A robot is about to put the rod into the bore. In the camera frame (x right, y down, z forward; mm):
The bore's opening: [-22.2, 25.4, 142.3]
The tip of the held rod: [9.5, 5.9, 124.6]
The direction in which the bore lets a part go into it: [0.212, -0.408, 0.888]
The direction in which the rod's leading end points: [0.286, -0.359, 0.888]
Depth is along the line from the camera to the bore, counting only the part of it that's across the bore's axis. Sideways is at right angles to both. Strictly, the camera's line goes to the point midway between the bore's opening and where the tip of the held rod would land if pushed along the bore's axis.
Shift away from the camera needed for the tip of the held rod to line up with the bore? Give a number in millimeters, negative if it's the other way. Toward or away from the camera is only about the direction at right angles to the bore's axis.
36.0

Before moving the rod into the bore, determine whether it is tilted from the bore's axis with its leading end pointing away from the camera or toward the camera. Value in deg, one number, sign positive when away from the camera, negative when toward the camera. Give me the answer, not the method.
1

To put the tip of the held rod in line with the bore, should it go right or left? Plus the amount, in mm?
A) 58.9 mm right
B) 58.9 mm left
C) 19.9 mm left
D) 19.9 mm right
C

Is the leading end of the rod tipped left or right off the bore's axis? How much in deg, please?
5 degrees right
